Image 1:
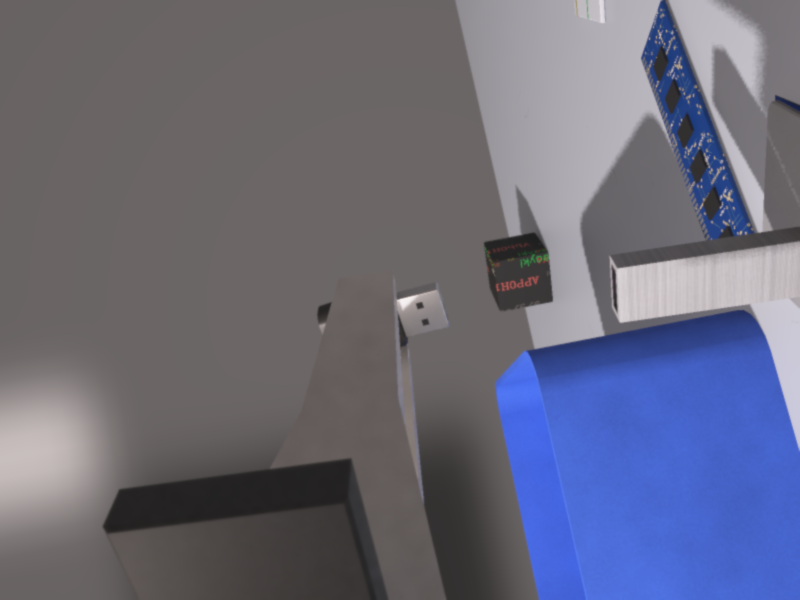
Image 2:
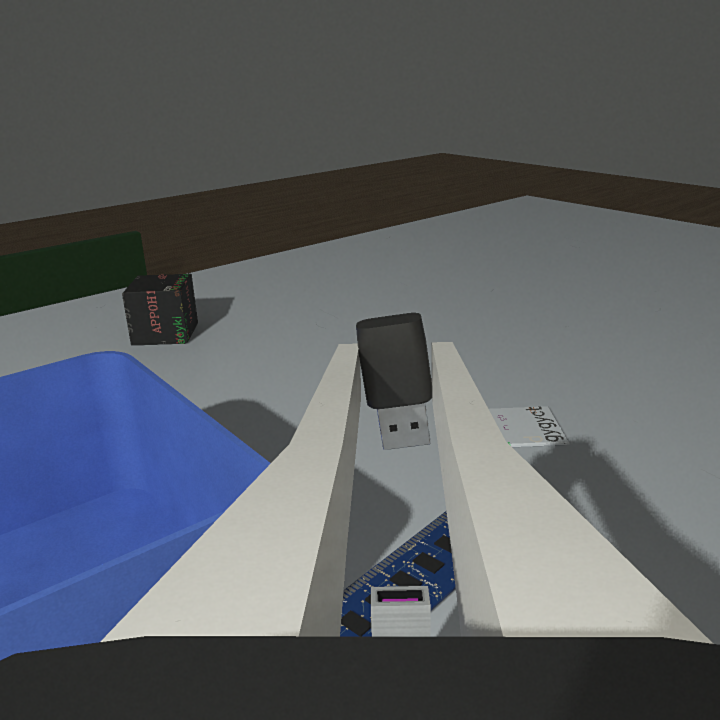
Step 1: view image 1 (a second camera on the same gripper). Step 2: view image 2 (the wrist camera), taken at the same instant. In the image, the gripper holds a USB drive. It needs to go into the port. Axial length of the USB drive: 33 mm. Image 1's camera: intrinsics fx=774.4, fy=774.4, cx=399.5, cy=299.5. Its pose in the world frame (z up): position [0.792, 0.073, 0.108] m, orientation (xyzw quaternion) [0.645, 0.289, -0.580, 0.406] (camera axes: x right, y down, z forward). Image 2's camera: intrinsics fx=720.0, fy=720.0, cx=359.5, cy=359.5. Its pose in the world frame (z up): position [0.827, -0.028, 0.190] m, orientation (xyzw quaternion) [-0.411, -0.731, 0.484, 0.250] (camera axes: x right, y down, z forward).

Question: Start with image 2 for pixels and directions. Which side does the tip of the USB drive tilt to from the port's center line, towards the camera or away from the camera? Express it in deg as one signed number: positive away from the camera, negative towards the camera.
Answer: -0.6
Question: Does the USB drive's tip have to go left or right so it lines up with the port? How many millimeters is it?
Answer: left, 2.4 mm
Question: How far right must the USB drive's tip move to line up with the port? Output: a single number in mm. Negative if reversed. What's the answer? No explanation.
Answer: -2.4
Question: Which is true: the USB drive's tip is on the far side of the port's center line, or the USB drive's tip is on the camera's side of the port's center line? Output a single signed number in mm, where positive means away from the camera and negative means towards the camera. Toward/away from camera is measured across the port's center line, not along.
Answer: 1.1
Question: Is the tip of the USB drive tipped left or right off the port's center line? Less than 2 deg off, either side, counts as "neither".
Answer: right
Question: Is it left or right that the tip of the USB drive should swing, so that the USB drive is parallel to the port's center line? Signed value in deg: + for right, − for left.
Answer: -7.1
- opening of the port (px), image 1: [614, 288]
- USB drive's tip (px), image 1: [443, 304]
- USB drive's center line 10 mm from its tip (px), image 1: [407, 313]
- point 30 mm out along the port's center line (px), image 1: [500, 305]
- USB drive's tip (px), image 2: [406, 443]
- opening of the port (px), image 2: [399, 595]
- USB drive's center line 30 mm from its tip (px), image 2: [390, 330]
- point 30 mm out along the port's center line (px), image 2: [398, 497]
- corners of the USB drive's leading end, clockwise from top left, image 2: [383, 443], [430, 437], [431, 444], [383, 450]
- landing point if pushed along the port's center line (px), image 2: [408, 593]
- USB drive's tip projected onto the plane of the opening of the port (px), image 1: [613, 279]
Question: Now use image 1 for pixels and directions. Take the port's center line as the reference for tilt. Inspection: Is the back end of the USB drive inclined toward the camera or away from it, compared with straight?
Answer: The back end is inclined 4.2° away from the camera.
